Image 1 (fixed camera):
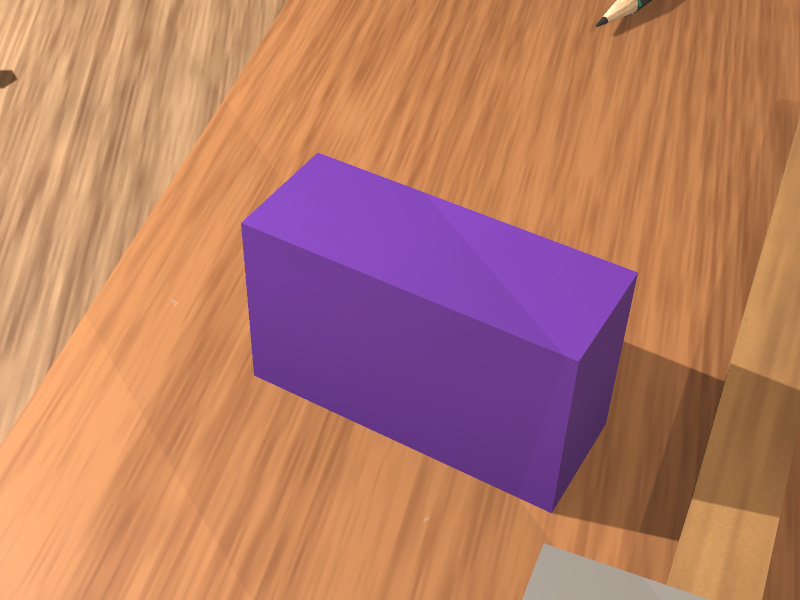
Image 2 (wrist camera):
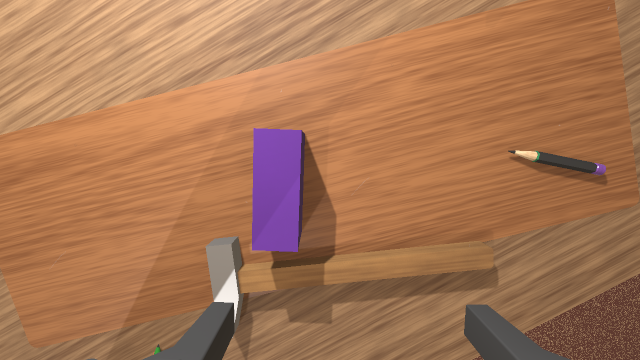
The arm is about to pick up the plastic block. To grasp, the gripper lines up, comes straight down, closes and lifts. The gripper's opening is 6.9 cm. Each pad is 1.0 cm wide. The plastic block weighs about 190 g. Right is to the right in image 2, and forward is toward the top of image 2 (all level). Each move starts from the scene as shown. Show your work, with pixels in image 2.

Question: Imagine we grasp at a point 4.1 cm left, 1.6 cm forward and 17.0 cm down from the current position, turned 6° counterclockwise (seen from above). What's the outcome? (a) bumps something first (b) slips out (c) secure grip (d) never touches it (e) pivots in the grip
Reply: Open fingertips: [243, 192] and [322, 184]
Their height above the table: 3.5 cm
Way in: clear.
The fingers overlap it by 2.4 cm from their tips.
Width at the pads: 3.8 cm
Once gripped, the pads press on it about 5° from head-on.
Weight: about 190 g
Center of mass: [280, 186], 0.2 cm horizontally from the middle of where it's gripped
The pads can hold that.
Answer: c

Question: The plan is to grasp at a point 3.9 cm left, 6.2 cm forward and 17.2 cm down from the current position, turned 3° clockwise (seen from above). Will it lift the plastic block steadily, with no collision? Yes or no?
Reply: Open fingertips: [244, 131] and [323, 137]
Their height above the table: 3.3 cm
Way in: clear.
The fingers overlap it by 2.5 cm from their tips.
Width at the pads: 3.6 cm
Once gripped, the pads press on it head-on.
Weight: about 190 g
Center of mass: [280, 186], 4.7 cm horizontally from the middle of where it's gripped
The pads can hold that.
Answer: Yes

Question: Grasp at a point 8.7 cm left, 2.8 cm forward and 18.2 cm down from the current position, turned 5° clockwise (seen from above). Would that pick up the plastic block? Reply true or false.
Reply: Open fingertips: [195, 169] and [271, 177]
Their height above the table: 2.4 cm
Way in: a finger hits the plastic block at [271, 188].
Answer: false

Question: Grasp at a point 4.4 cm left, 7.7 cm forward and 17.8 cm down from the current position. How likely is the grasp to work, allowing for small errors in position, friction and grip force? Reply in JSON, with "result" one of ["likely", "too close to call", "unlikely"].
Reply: Open fingertips: [239, 117] and [318, 118]
Their height above the table: 2.8 cm
Way in: clear.
Between the pads: nothing. They close 0.6 cm to the side of it.
Answer: {"result": "unlikely"}

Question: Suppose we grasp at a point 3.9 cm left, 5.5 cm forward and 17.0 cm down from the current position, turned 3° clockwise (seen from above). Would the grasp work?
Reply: Open fingertips: [244, 140] and [324, 146]
Their height above the table: 3.5 cm
Way in: clear.
The fingers overlap it by 2.4 cm from their tips.
Width at the pads: 3.6 cm
Once gripped, the pads press on it head-on.
Weight: about 190 g
Center of mass: [280, 186], 3.8 cm horizontally from the middle of where it's gripped
The pads can hold that.
Answer: Yes.
